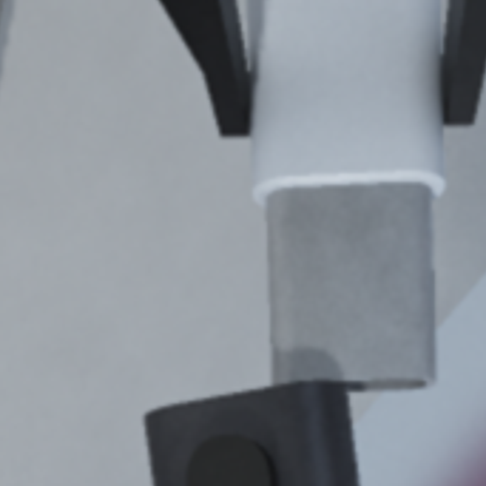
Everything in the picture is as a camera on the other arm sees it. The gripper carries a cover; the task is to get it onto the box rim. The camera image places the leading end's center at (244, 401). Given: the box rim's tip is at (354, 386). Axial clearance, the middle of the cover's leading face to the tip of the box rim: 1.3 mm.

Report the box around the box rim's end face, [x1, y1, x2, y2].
[272, 377, 436, 394]

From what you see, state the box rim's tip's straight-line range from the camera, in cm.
13.6 cm

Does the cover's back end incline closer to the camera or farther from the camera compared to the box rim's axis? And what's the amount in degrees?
Farther, 1°

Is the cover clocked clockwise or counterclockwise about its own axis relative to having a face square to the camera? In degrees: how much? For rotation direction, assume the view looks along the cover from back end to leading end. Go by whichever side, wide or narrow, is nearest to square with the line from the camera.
Counterclockwise, 16°

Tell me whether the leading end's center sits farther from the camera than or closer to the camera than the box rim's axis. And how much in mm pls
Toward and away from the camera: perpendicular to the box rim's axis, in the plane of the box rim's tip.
Farther, 0.4 mm

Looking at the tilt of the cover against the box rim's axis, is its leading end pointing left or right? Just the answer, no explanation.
Left

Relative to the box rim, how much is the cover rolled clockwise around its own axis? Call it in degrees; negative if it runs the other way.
-12
